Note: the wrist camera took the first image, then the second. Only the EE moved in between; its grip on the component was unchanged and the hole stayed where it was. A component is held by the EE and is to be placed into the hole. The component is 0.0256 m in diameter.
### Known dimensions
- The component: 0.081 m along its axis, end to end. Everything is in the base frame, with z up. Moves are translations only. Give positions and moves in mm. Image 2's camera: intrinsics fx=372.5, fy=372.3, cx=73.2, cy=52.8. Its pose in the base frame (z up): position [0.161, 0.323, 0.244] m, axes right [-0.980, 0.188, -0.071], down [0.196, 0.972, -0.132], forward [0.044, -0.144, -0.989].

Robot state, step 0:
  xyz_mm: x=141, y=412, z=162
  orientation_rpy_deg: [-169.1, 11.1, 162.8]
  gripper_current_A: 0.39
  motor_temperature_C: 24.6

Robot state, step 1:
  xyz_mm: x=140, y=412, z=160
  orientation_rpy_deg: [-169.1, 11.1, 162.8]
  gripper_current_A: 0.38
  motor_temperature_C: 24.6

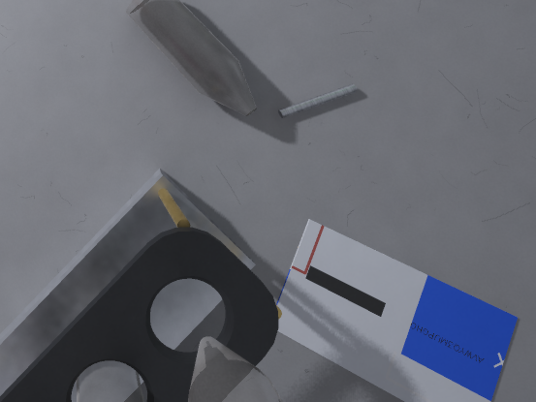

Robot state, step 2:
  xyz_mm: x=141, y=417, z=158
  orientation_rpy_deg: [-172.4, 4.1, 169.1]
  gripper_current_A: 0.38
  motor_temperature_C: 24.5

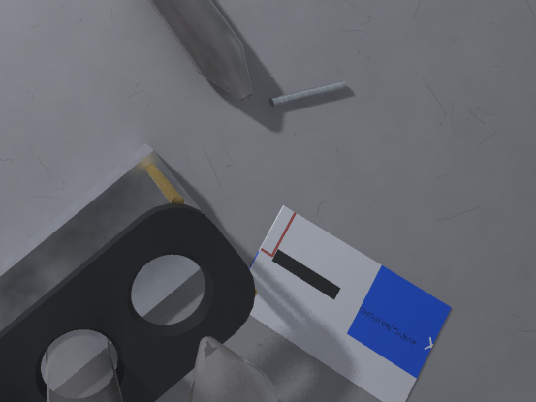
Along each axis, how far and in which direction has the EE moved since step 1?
x=1, y=5, z=-2
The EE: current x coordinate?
141
